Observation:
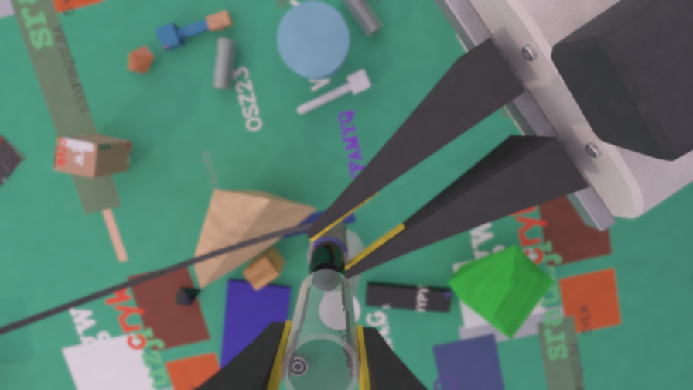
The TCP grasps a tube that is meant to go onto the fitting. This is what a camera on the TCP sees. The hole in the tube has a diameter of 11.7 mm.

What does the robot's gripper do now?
Shift the tube 0.5 mm nearer to the camera. Then push it straight on.
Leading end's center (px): (326,294)
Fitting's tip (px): (326,276)
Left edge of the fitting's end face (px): (311,275)
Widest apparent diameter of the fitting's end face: 30 px
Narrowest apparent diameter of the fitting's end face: 29 px
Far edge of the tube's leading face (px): (324,319)
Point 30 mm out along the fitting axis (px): (323,321)
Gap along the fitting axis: 12.6 mm
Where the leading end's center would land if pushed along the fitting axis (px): (327,278)
